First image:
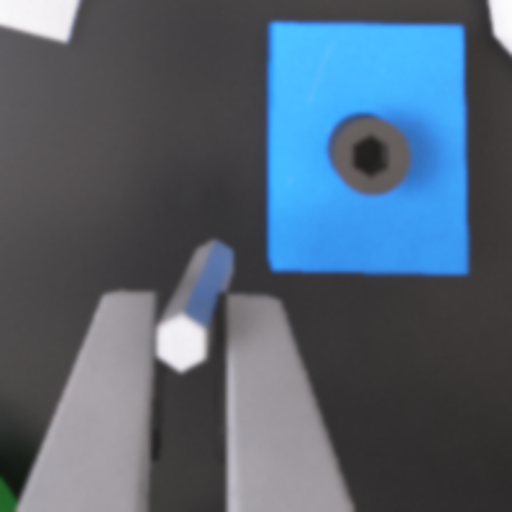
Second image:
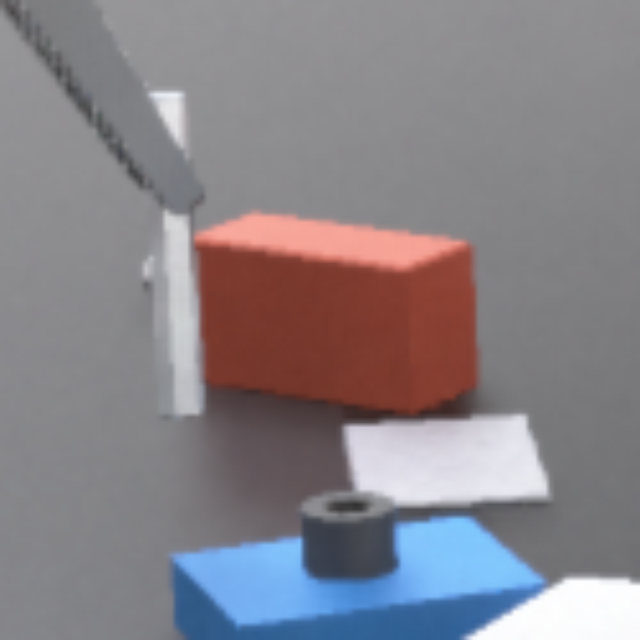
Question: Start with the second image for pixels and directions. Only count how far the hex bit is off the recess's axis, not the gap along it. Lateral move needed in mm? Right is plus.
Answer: 19.5 mm

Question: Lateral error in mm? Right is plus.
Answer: -19.5 mm

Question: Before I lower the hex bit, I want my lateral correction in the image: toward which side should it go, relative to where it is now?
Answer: The right.

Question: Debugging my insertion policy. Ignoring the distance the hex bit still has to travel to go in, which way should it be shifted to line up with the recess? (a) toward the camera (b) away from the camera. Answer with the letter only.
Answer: a

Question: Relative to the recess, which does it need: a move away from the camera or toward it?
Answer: toward

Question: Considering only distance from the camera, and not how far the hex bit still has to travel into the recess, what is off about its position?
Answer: It is too far from the camera

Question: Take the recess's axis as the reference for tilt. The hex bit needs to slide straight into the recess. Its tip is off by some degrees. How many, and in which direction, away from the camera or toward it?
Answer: 6 degrees, toward the camera.
